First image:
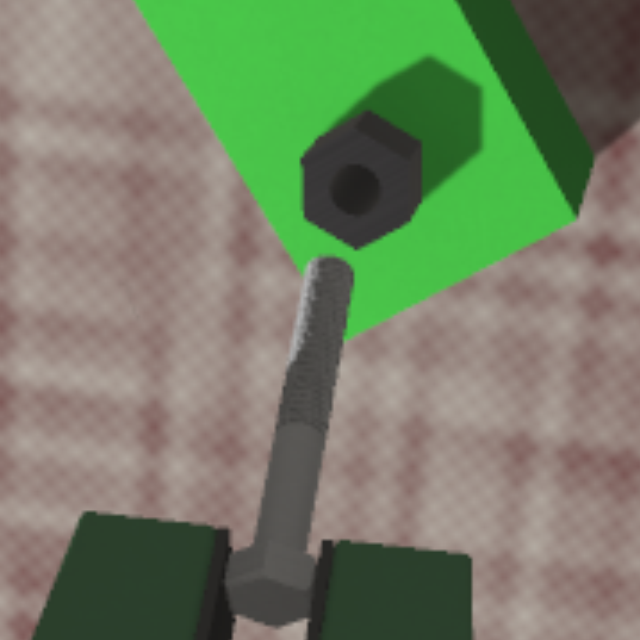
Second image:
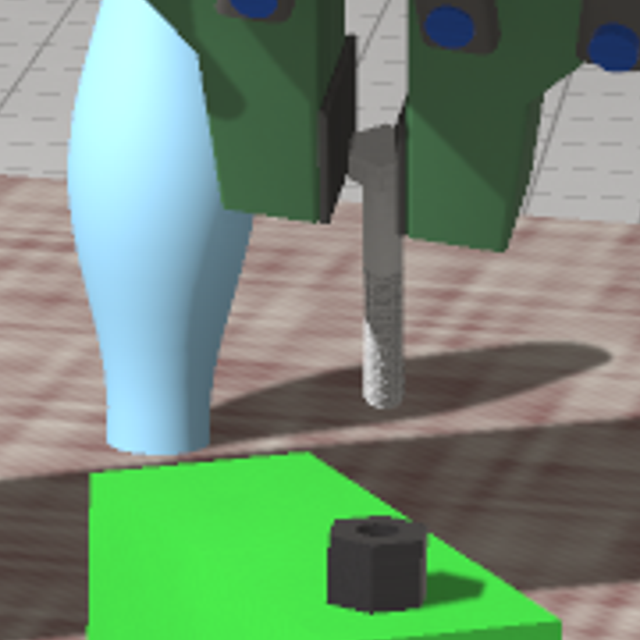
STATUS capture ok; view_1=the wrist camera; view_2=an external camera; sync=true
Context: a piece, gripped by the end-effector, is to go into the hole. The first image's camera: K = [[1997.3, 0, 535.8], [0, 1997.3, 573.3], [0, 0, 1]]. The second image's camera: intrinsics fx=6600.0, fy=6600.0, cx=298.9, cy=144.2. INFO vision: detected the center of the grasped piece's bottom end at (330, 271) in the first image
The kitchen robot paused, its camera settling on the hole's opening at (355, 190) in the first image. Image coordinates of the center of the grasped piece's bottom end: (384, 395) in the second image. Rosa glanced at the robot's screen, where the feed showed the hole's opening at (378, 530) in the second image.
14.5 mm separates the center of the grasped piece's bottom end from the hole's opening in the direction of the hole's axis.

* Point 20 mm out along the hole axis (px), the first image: (308, 255)
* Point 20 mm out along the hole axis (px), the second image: (383, 333)
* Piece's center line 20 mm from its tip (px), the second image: (383, 244)
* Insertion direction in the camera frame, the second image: [-0.02, 0.97, 0.23]
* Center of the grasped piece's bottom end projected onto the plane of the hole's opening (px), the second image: (380, 538)
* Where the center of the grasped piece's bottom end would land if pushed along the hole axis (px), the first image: (362, 223)
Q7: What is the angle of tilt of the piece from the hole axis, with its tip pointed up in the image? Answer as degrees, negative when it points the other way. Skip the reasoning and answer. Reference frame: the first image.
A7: 28.3
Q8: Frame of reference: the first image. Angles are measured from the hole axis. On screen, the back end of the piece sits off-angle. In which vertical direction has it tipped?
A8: Down
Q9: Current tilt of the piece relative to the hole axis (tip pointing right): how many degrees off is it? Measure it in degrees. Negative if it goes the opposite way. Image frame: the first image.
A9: -1.0
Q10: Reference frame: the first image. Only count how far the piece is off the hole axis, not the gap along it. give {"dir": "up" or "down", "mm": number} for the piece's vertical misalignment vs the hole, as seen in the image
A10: {"dir": "down", "mm": 2.9}
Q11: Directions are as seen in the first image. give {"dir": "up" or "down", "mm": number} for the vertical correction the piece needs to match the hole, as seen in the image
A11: {"dir": "up", "mm": 2.9}
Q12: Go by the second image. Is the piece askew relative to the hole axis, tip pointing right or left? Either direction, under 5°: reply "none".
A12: none
